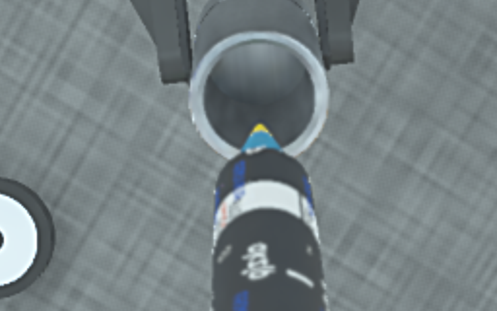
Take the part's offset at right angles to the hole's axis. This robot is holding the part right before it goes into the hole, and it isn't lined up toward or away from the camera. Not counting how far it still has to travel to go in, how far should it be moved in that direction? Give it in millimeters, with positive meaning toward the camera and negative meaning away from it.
+4.6 mm
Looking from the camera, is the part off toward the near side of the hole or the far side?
Far side
